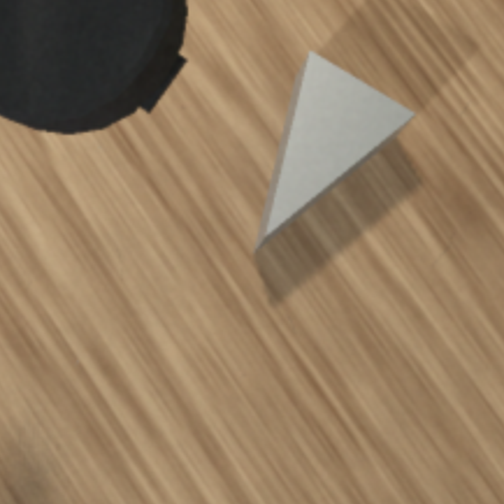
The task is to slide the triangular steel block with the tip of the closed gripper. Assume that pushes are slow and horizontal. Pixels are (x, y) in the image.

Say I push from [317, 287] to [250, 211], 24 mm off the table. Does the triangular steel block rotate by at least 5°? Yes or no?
Yes
